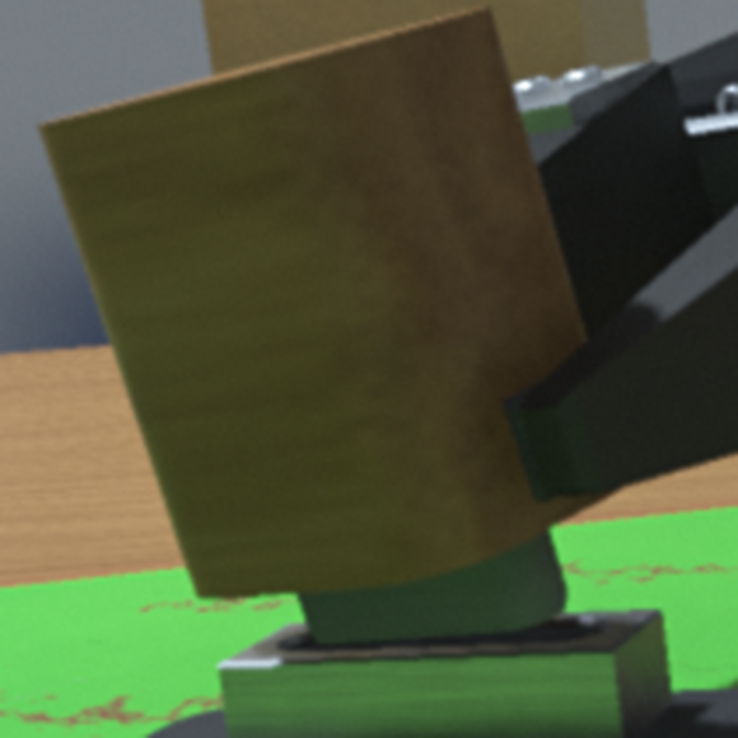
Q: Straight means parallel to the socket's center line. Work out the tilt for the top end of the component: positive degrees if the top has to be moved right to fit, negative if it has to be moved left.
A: +9.3°
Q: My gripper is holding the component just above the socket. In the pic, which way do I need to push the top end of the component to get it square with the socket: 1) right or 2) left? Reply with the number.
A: 1
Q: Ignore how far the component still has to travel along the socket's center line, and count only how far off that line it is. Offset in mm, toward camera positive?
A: 8 mm
